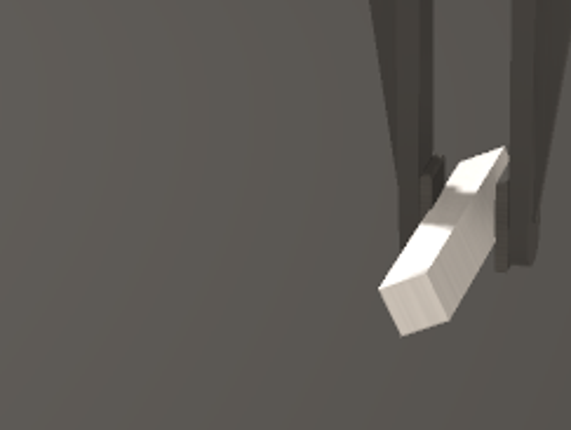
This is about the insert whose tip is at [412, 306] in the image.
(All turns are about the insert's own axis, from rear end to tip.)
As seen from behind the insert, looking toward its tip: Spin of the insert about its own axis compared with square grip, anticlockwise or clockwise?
Clockwise
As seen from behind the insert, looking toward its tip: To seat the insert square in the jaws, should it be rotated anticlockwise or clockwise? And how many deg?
Anticlockwise, 25°
